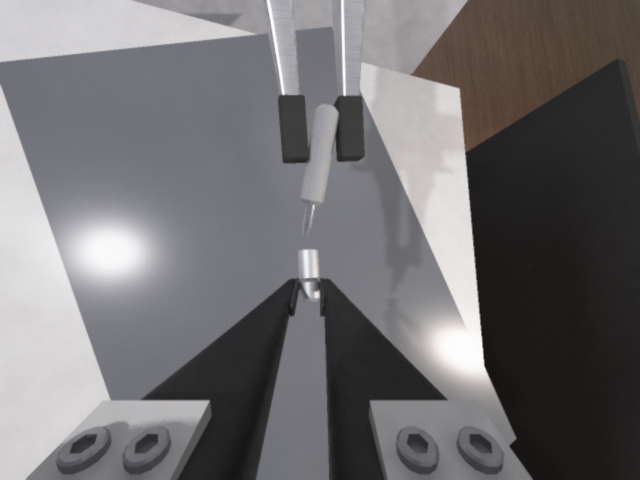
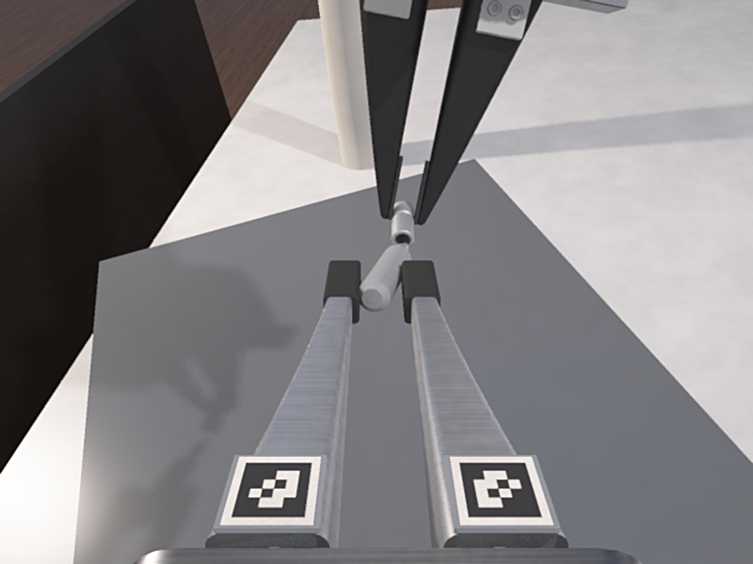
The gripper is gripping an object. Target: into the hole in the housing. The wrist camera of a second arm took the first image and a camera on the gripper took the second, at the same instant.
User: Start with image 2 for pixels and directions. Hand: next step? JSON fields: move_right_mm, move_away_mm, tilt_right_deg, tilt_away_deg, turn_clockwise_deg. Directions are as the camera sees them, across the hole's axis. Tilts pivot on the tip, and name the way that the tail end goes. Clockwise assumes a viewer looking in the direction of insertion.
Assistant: {"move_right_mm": -1.5, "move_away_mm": 1.4, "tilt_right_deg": 10, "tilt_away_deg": 20, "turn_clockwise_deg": 0}
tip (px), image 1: (304, 240)
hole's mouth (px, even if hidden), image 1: (307, 250)
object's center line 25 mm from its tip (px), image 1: (313, 187)
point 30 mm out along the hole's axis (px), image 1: (304, 189)
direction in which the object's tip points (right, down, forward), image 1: [-0.18, 0.97, 0.17]
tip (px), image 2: (406, 243)
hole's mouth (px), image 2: (402, 240)
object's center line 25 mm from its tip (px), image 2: (394, 263)
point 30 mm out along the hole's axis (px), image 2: (402, 288)
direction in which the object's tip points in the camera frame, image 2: [0.23, -0.35, 0.91]
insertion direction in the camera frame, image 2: [0.04, -0.66, 0.75]
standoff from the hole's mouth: 4.4 mm
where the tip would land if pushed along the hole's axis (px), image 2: (406, 237)
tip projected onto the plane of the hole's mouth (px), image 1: (305, 249)
